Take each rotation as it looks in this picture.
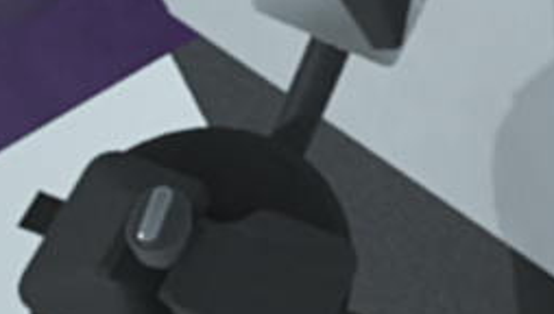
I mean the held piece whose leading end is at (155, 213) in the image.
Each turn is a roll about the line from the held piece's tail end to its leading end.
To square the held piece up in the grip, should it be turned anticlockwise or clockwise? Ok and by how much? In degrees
9 deg clockwise
